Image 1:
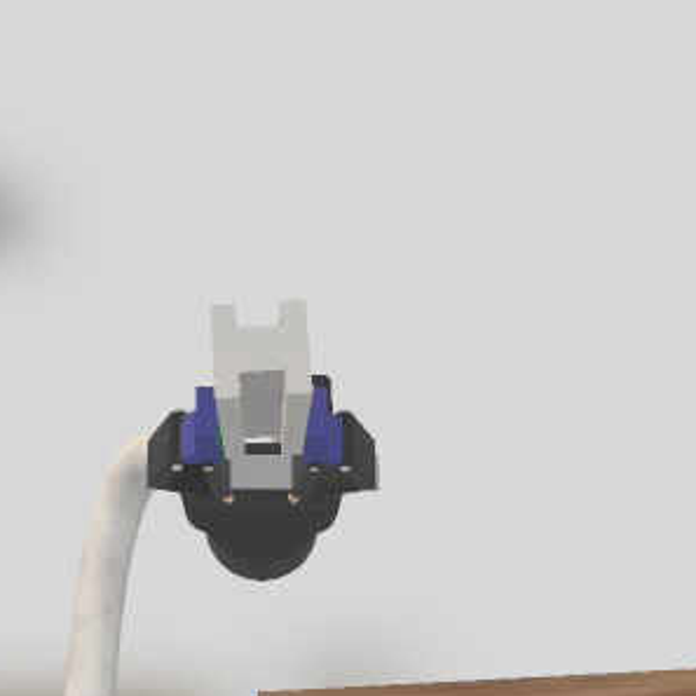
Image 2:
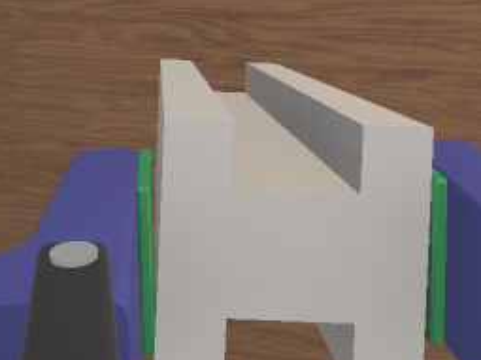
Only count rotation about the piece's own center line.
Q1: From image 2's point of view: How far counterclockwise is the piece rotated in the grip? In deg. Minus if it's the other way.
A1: -4
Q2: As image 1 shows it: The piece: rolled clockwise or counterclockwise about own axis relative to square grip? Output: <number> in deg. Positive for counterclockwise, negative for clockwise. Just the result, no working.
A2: 4
